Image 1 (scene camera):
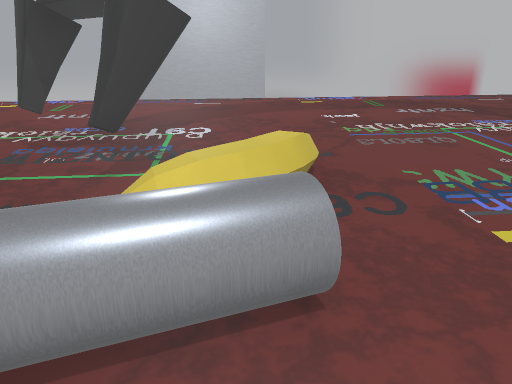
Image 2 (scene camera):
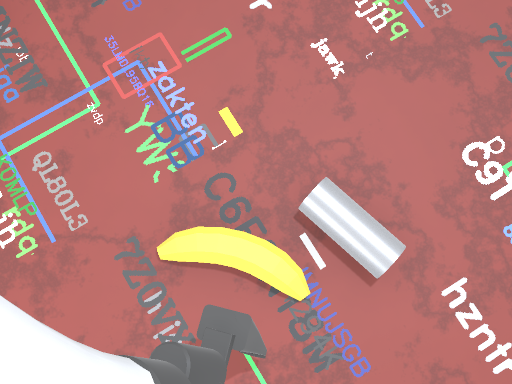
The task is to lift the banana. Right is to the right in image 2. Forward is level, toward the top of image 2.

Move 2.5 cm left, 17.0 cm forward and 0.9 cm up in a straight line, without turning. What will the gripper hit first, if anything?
Nothing
